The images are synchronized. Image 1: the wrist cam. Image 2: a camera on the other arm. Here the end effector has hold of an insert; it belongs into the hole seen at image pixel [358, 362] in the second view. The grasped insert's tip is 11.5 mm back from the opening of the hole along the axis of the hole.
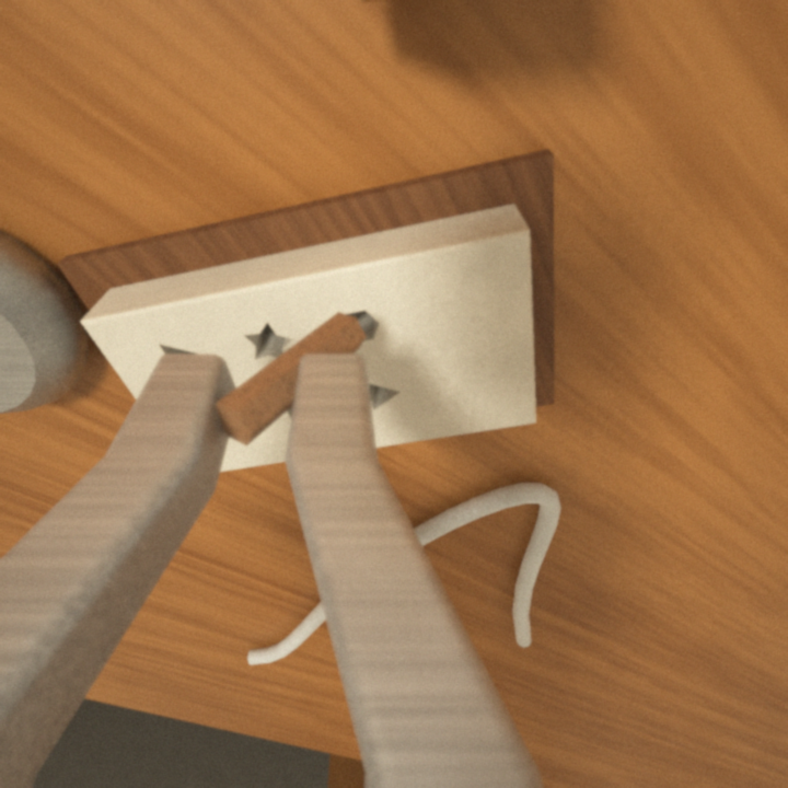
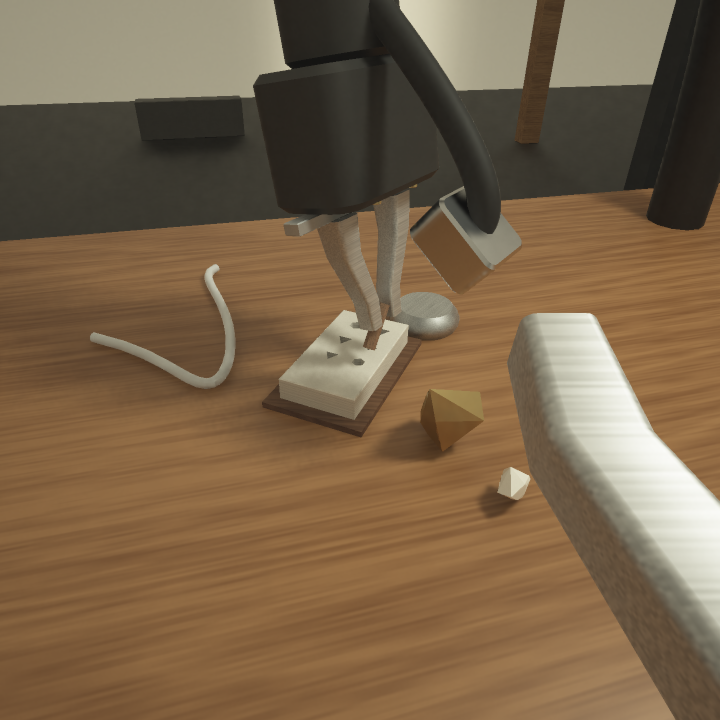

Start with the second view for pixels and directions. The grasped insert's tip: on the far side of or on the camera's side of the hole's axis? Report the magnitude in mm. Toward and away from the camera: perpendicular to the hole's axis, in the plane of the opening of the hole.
camera's side, 2.7 mm
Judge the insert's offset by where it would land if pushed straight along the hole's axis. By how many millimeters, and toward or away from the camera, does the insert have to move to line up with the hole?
2.7 mm away from the camera.
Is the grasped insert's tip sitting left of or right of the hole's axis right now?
right
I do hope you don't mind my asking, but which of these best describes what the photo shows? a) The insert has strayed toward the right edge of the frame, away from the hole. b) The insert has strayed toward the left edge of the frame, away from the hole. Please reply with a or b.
a
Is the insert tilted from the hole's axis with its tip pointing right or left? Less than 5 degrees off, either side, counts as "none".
left
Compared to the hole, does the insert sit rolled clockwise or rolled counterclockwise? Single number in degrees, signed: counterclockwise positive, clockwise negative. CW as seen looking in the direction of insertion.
-12
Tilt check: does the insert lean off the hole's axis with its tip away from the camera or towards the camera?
towards
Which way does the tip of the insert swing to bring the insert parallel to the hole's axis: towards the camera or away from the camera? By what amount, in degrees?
away, 28 degrees
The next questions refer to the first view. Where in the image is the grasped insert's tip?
[348, 330]
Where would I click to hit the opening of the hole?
[359, 327]
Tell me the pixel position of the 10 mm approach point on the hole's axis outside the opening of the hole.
[357, 355]
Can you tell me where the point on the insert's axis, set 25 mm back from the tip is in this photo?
[244, 414]
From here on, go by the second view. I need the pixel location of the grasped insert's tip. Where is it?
[368, 348]
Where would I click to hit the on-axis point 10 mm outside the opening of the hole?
[358, 347]
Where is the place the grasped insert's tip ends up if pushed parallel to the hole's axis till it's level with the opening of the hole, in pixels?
[368, 364]
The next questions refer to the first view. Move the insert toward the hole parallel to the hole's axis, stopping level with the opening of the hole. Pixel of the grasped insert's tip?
[352, 298]
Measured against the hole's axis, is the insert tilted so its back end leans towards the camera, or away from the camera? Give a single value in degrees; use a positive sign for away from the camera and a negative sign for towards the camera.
6
